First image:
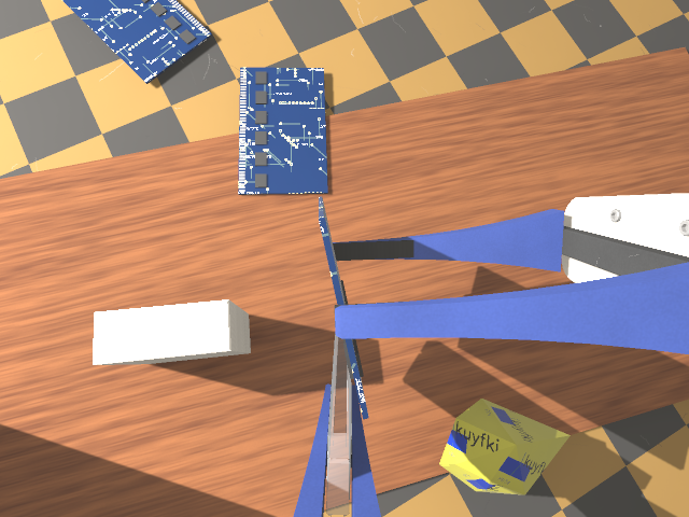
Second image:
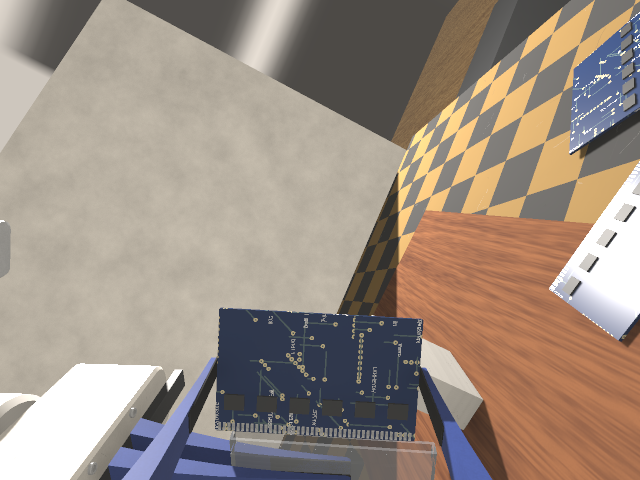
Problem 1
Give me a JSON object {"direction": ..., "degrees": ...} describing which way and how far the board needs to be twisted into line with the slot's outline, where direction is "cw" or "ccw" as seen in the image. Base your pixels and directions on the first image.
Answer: {"direction": "cw", "degrees": 4}
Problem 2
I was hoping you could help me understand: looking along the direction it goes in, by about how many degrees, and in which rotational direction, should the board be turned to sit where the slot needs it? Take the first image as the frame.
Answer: 4° clockwise
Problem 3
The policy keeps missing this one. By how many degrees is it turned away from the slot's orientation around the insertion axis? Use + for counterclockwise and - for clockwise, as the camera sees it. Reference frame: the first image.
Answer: 4°
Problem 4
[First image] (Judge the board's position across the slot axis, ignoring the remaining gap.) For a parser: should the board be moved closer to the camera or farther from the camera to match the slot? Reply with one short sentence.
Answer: It should be moved farther from the camera.
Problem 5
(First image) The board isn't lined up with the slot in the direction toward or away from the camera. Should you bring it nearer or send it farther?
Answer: Farther
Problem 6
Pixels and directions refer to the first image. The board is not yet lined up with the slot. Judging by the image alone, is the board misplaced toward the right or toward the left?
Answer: Toward the right
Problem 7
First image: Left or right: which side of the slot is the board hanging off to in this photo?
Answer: right
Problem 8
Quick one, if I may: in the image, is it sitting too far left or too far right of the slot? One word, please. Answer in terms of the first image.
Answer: right
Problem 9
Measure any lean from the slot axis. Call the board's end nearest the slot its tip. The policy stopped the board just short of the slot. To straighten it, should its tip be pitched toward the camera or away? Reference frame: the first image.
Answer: Its tip should be pitched away from the camera.
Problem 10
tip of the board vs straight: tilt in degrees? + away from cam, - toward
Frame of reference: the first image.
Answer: -2°
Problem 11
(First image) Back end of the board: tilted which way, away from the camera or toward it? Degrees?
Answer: Away from the camera, 2°
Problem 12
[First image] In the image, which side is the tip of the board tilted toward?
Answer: Right
